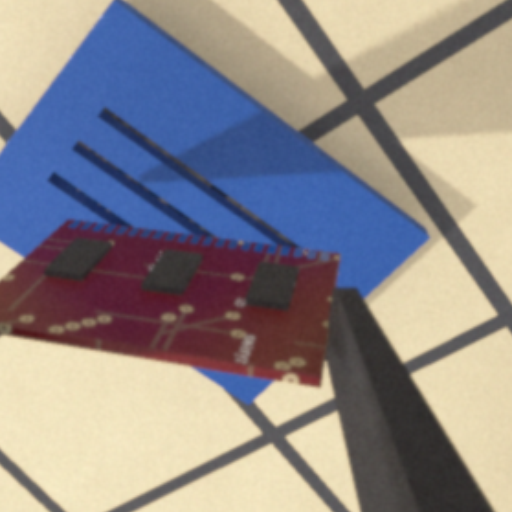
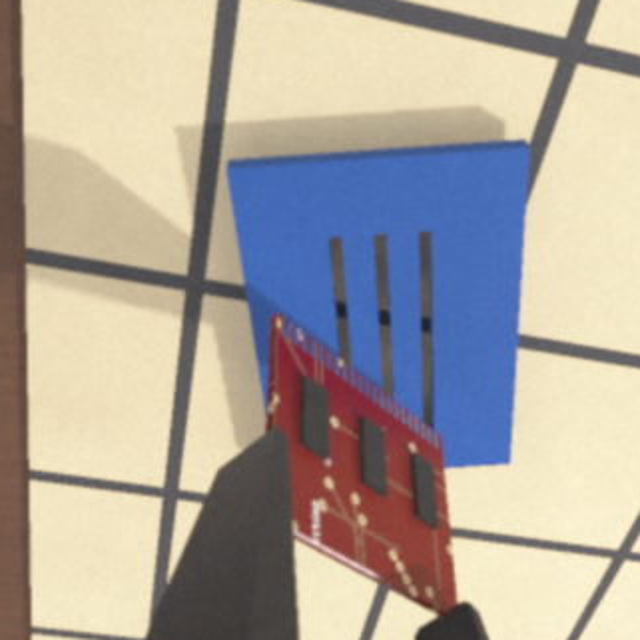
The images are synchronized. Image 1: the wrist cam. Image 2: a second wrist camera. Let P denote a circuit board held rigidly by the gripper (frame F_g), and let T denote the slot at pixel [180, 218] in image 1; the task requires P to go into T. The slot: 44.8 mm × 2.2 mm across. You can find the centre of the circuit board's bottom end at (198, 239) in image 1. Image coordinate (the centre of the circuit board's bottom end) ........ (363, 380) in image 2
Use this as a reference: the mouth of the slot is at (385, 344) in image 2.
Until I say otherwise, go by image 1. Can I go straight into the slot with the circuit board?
No. Tilt the circuit board's back end 12° right and 9° to the far side, pivoting on its leading end. Roll it 37° clockwise, as seen from its back end. Move the circuit board 3 mm left and 3 mm to the far side. Then guide it straight in.
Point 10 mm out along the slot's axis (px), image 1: (177, 248)
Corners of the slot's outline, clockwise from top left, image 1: (78, 139), (283, 283), (275, 291), (71, 149)
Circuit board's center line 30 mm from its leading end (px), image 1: (147, 322)
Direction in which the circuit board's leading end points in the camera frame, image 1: [0.26, -0.26, 0.93]
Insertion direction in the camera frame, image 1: [0.07, -0.43, 0.90]
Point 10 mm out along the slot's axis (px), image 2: (388, 376)
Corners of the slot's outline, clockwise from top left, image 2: (373, 234), (386, 233), (395, 437), (384, 438)
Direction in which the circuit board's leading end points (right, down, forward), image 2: [-0.03, -0.80, 0.60]
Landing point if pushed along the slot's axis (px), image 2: (361, 341)
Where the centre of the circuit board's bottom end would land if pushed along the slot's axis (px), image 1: (200, 203)
